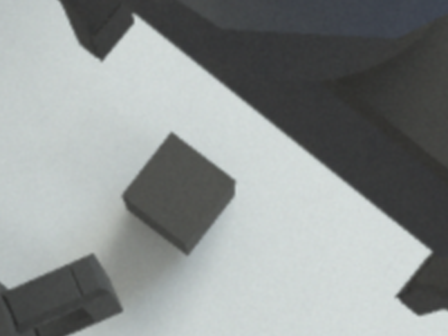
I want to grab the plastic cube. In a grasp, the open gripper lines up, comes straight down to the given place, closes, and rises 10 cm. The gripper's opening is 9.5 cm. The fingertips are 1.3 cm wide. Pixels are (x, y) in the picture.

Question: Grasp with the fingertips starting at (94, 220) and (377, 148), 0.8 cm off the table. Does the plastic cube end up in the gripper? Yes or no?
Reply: Yes
